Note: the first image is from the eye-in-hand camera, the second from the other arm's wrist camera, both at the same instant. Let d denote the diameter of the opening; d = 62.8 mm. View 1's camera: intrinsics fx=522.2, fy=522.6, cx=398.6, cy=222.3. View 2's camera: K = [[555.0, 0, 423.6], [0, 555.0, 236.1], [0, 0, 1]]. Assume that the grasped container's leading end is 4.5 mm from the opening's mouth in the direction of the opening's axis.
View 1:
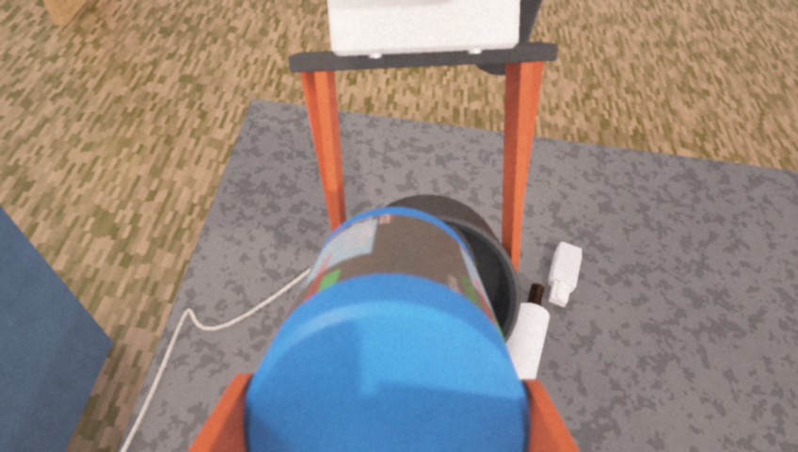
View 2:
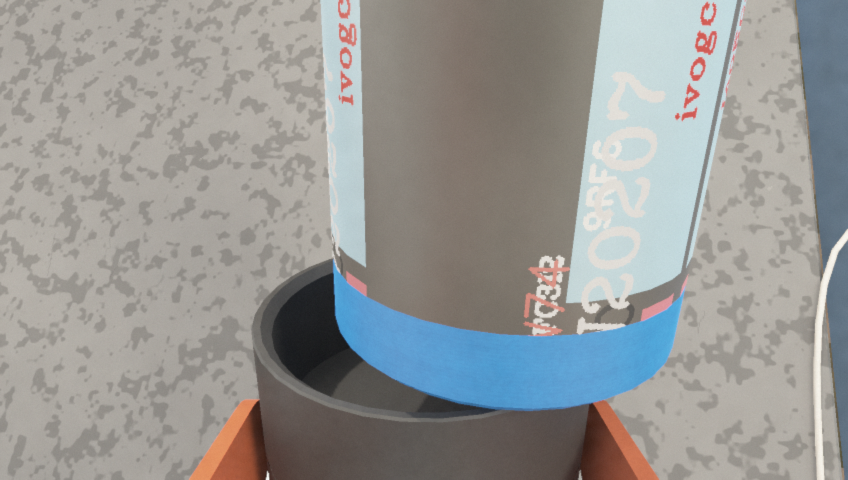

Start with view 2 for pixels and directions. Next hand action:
Move the grasped container 14.6 mm left and 8.6 mm farther from the camera. Then guide it straight in.
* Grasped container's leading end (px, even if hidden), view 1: (394, 284)
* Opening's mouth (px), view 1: (430, 302)
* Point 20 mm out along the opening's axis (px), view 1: (434, 325)
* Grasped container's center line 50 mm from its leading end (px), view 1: (390, 348)
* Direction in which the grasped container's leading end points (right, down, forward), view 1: [0.01, -0.24, 0.97]
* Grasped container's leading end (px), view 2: (498, 312)
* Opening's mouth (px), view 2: (425, 307)
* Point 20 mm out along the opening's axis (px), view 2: (426, 218)
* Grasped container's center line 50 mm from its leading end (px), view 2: (519, 33)
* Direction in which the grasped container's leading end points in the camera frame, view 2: [-0.02, 0.93, 0.37]
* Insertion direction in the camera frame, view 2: [-0.01, 0.93, 0.36]
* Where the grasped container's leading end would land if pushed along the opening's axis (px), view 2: (496, 332)
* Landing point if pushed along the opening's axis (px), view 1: (394, 280)
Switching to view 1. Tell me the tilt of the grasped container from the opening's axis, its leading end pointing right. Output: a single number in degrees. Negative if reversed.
0
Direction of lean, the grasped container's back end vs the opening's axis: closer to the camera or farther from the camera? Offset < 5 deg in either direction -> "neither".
neither
